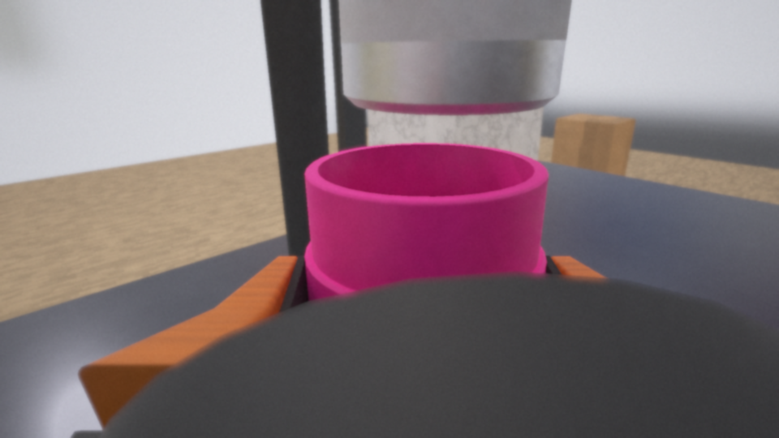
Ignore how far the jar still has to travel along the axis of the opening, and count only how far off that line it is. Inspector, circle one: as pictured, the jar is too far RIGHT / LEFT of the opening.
Right
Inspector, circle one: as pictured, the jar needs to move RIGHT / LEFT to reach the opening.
Left
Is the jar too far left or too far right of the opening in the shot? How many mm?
Right, 4.5 mm
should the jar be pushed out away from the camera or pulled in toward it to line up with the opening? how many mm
pulled in toward the camera, 4.6 mm
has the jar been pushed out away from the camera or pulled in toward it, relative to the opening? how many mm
pushed out away from the camera, 4.6 mm
